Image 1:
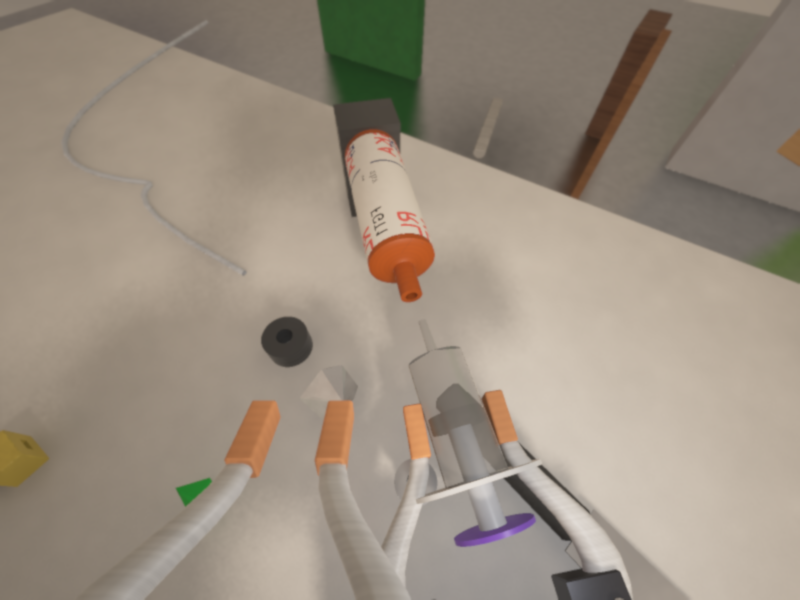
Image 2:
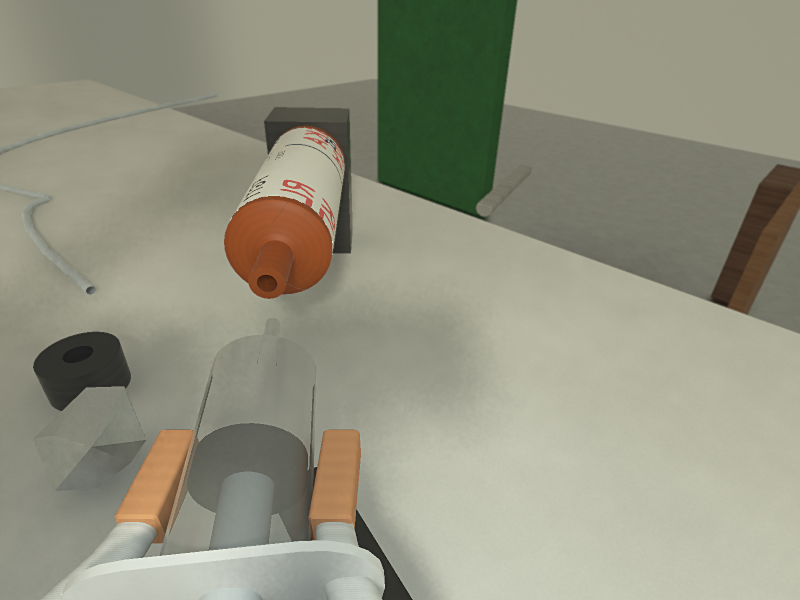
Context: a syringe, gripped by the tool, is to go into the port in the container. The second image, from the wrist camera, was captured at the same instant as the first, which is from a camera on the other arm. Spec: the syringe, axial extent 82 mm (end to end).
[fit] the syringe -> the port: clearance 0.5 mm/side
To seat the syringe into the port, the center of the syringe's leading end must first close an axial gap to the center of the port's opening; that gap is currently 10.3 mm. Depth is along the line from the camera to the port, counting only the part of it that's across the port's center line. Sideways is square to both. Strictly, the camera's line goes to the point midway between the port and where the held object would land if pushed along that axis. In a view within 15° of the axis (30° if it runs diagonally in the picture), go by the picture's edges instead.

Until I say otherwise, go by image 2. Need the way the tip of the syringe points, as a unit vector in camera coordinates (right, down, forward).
[-0.11, -0.59, 0.80]
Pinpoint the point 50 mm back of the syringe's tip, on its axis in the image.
(246, 501)
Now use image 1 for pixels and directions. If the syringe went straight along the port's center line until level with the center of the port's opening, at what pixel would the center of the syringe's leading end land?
(416, 302)
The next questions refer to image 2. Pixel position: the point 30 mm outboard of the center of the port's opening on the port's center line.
(242, 354)
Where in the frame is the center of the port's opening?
(267, 283)
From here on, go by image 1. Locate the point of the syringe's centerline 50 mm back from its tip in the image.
(462, 436)
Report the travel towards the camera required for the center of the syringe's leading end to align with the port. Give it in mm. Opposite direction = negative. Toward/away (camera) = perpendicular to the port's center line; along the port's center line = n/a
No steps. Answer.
6.3
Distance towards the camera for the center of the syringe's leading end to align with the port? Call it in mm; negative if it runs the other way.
6.3
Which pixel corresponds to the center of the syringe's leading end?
(422, 321)
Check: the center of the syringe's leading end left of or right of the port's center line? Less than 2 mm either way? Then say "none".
none
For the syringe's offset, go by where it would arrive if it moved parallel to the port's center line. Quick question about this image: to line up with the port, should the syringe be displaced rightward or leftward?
It should be displaced leftward.
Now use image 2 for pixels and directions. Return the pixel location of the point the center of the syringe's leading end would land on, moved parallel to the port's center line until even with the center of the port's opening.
(279, 301)
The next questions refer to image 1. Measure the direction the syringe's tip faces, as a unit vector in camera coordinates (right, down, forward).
[-0.27, -0.85, 0.45]
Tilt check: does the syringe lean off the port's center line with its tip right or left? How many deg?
Left, 3 deg
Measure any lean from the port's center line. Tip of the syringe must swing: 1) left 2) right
2
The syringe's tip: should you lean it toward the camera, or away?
away
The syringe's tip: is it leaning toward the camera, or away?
toward
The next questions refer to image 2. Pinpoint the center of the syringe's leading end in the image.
(273, 323)
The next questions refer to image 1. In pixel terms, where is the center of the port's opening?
(411, 296)
